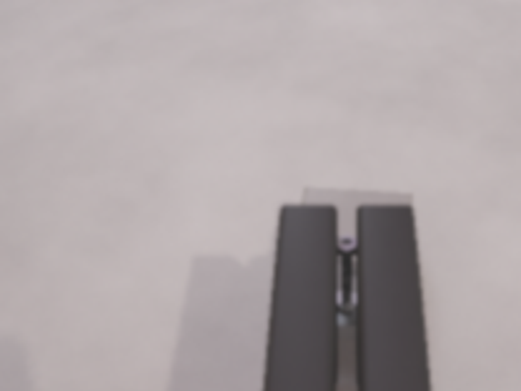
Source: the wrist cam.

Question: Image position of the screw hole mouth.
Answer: x=346, y=308
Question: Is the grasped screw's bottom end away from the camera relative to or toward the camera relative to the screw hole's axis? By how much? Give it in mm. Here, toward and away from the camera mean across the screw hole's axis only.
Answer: Away, 0.5 mm
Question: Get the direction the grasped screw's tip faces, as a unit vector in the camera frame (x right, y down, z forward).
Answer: [0.00, 0.69, 0.72]
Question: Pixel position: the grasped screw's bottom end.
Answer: x=346, y=306
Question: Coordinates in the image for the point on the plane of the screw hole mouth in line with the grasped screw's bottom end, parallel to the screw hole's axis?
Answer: x=346, y=307
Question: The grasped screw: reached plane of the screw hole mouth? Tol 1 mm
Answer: Yes
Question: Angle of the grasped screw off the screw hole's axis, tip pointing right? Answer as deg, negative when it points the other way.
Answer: 0
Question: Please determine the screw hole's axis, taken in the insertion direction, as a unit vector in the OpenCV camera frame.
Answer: [0.00, 0.69, 0.72]
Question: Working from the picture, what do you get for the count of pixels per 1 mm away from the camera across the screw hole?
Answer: 3.4
